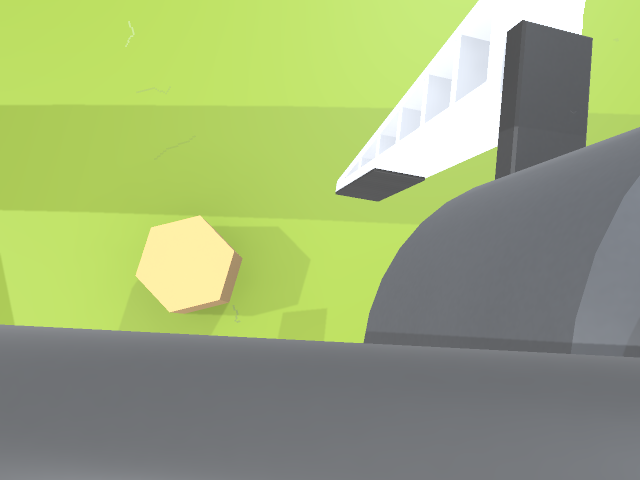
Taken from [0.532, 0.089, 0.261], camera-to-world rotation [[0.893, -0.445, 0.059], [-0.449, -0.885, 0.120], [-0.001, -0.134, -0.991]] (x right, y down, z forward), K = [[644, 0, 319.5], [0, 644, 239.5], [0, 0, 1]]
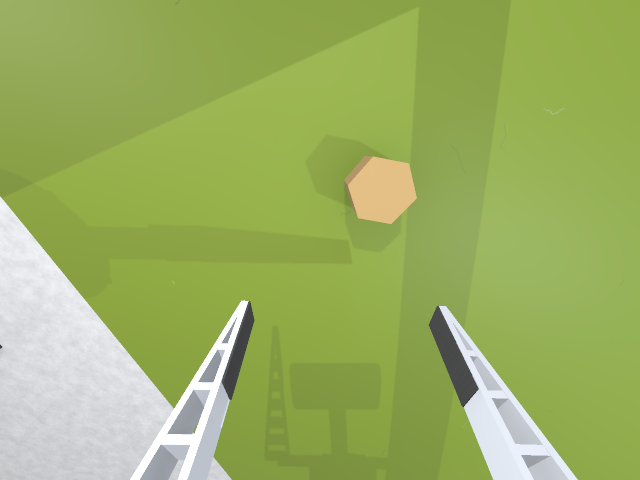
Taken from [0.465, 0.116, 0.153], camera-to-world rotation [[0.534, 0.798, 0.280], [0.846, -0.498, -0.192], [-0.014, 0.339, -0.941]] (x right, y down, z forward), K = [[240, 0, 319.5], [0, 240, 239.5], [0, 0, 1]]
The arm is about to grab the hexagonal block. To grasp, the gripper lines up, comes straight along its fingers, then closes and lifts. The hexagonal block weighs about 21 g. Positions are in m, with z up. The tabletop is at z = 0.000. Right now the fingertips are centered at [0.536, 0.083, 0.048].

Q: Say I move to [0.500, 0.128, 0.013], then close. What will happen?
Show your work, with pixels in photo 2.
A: Open fingertips: [293, 193] and [454, 197]
Their height above the table: 0.013 m
Way in: clear.
The fingers overlap it by 0.015 m from their tips.
Width at the pads: 0.035 m
Once gripped, the pads press on it about 10° from head-on.
Weight: about 21 g
Center of mass: [377, 188]
The pads can hold that.
Answer: It's held firmly, and lifts cleanly.
